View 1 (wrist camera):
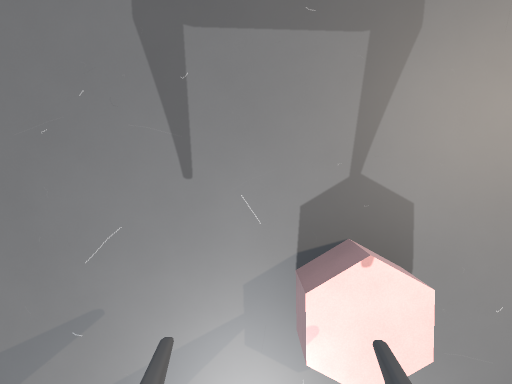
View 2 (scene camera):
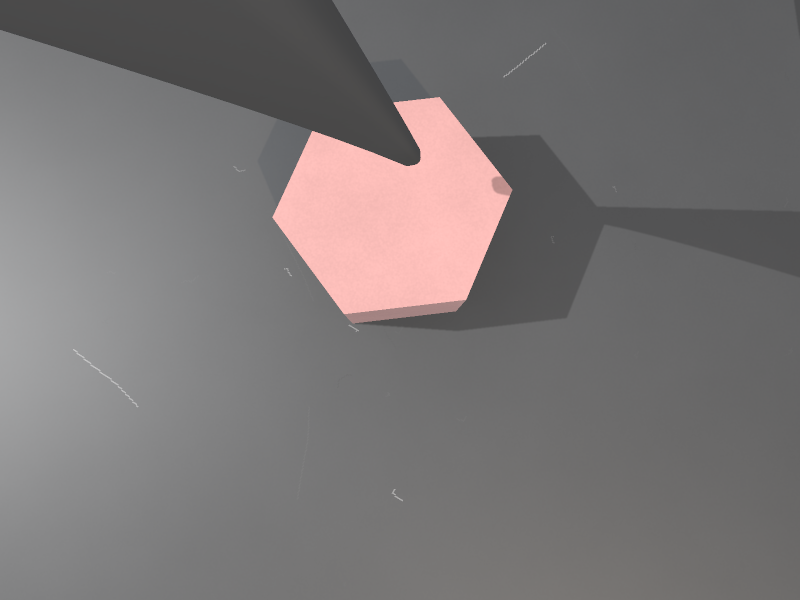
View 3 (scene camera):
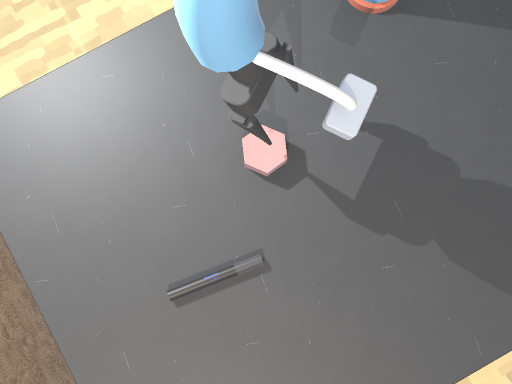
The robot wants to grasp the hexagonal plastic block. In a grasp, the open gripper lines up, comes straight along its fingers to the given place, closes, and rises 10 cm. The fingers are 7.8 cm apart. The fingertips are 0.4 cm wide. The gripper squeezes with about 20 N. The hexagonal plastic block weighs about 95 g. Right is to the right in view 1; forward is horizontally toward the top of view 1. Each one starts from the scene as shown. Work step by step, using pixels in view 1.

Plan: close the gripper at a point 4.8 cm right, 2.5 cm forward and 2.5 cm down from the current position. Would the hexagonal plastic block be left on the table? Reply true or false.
Open fingertips: (290, 259) and (457, 261)
Their height above the table: 3.2 cm
Way in: clear.
The fingers overlap it by 0.3 cm from their tips.
They meet a corner or a slope.
That's too steep for friction to hold.
Answer: true

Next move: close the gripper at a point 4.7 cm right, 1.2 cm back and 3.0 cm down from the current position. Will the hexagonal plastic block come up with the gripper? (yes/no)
Open fingertips: (286, 329) and (446, 332)
Their height above the table: 2.7 cm
Way in: clear.
The fingers overlap it by 0.8 cm from their tips.
Width at the pads: 5.9 cm
Once gripped, the pads press on it head-on.
Weight: about 95 g
Center of mass: (358, 311)
The pads can hold that.
Answer: yes

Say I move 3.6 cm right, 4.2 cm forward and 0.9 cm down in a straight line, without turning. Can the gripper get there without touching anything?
Path of the gripper's tip: (273, 341) to (360, 231)
Height above the table: 5.7 cm to 4.8 cm
Nothing is in the way.
Answer: Yes

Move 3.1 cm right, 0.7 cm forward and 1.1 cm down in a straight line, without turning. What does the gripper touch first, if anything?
Path of the gripper's tip: (273, 341) to (345, 310)
Height above the table: 5.7 cm to 4.6 cm
Nothing is in the way.
Answer: Nothing

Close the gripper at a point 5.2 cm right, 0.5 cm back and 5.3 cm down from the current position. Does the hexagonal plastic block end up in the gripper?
Open fingertips: (290, 296) and (430, 298)
Their height above the table: 0.4 cm
Way in: clear.
The fingers overlap it by 3.2 cm from their tips.
Width at the pads: 6.0 cm
Once gripped, the pads press on it head-on.
Weight: about 95 g
Center of mass: (358, 311)
The pads can hold that.
Answer: Yes

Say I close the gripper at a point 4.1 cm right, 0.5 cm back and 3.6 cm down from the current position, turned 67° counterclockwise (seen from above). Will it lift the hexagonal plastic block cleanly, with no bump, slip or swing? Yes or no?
Open fingertips: (316, 378) and (384, 242)
Their height above the table: 2.1 cm
Way in: clear.
The fingers overlap it by 1.4 cm from their tips.
Width at the pads: 6.0 cm
Once gripped, the pads press on it head-on.
Weight: about 95 g
Center of mass: (358, 311)
The pads can hold that.
Answer: Yes

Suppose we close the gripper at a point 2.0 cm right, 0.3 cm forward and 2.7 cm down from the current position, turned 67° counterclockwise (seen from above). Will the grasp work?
Open fingertips: (277, 375) and (348, 230)
Their height above the table: 3.0 cm
Way in: clear.
The fingers overlap it by 0.5 cm from their tips.
They meet a corner or a slope.
That's too steep for friction to hold.
Answer: No.
